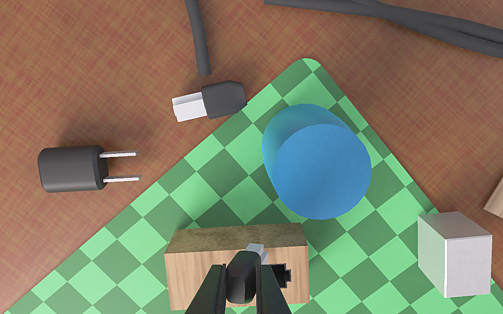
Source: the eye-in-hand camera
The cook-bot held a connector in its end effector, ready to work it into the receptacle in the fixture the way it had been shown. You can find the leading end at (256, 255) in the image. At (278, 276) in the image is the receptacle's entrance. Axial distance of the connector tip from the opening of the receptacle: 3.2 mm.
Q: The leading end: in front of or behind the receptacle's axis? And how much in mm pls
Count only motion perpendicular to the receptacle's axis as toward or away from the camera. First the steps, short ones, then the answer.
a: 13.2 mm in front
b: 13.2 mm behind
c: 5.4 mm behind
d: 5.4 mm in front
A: Leading end at (256, 255), receptacle at (278, 276)
Gap along the axis ≈ 3.2 mm
Pushed straight in, it lands at (256, 252)
Its miss has a component of 25.4 px toward the viewer
Scale that way ≈ 1.92 px/mm
Offset = 25.4 / 1.92 = 13.2 mm
Answer: a
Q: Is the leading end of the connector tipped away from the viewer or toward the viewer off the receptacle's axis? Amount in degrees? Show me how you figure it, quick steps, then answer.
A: Leading end at (256, 255)
30 mm back along its center line: (238, 284)
If it were straight, that would be at (257, 291)
The difference has a component of 6.6 px toward the viewer
At about 2.31 px/mm, that's 6.6 / 2.31 = 2.9 mm
Its rear end leans asin(2.9 / 30) = 6° that way, so its leading end points away from the viewer
Answer: 6° away
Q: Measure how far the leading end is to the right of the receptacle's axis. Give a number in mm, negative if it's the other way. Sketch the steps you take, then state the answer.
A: Leading end at (256, 255), receptacle at (278, 276)
Gap along the axis ≈ 3.2 mm
Pushed straight in, it lands at (256, 252)
Its miss has a component of 19.7 px to the left
Scale that way ≈ 2.1 px/mm
Offset = 19.7 / 2.1 = 9.4 mm
Answer: -9.4
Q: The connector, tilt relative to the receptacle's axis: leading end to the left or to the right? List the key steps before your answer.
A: Leading end at (256, 255)
30 mm back along its center line: (238, 284)
If it were straight, that would be at (257, 291)
The difference has a component of 17.9 px to the left
At about 2.56 px/mm, that's 17.9 / 2.56 = 7.0 mm
Its rear end leans asin(7.0 / 30) = 13° that way, so its leading end points to the right
Answer: right
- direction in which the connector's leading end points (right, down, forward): [0.24, -0.14, 0.96]
